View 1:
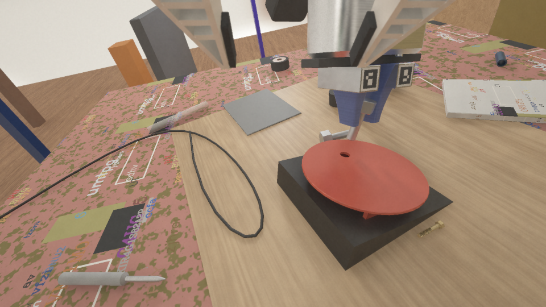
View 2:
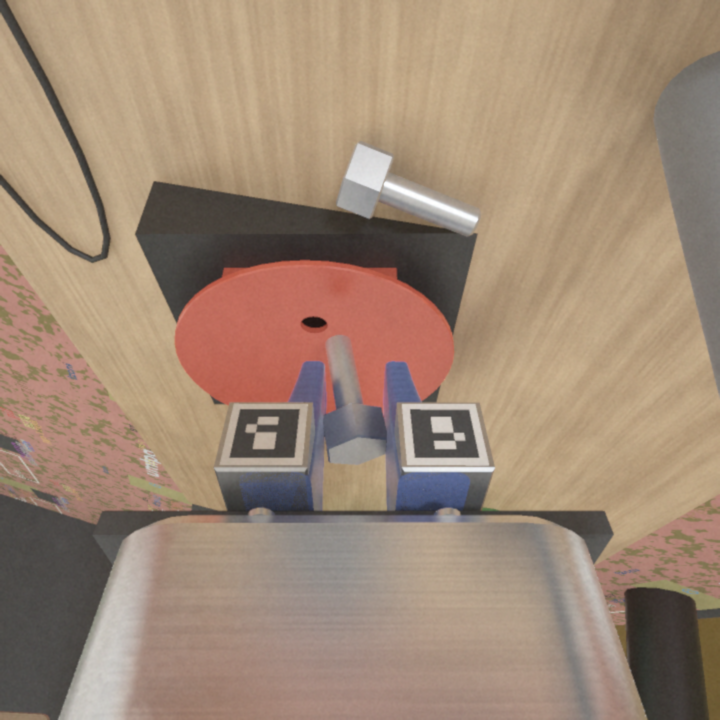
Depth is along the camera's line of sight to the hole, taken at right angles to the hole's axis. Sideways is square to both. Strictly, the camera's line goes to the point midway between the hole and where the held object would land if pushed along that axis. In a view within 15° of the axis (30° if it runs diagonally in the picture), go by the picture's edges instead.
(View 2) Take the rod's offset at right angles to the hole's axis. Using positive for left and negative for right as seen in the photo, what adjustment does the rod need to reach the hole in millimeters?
+7.3 mm

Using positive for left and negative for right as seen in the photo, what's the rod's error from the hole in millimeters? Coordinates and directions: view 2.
-7.3 mm

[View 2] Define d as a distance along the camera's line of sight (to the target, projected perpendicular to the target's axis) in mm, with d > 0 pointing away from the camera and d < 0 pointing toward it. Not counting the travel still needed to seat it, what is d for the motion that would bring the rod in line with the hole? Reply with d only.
6.1

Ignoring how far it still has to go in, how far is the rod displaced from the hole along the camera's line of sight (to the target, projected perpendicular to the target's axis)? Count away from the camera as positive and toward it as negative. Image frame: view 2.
-6.1 mm

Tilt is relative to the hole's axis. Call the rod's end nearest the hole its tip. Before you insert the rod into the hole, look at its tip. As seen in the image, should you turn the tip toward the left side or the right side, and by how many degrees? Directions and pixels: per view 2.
The right side, 10 degrees
